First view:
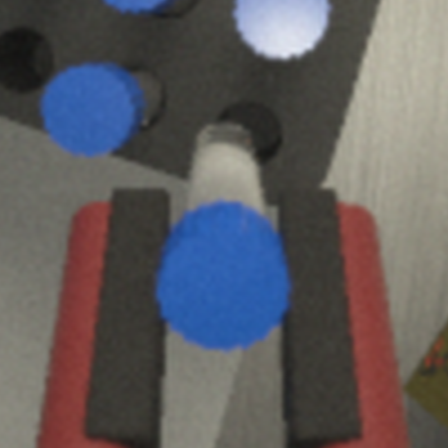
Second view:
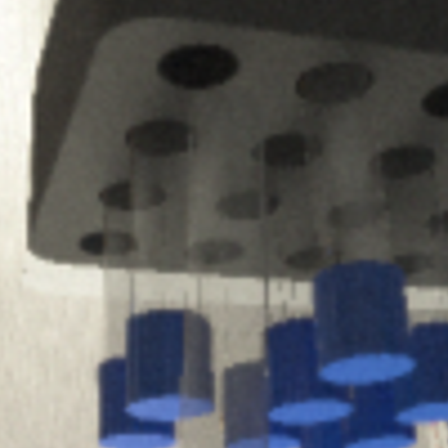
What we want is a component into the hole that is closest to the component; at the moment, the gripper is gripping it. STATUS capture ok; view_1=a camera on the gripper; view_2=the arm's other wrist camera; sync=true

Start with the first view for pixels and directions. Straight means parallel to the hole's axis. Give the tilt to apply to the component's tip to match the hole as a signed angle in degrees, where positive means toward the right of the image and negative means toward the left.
+3°
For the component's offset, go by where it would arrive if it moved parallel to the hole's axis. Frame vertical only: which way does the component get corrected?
Toward the top
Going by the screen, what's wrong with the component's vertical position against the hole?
It's low
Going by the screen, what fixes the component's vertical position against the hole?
Bring it higher
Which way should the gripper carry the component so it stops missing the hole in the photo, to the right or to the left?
It should carry it to the right.
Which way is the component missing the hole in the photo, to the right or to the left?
It's missing it to the left.
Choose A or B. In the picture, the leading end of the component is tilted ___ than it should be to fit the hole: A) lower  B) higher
B
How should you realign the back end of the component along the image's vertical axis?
Tilt it up
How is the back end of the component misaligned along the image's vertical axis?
Tilted down
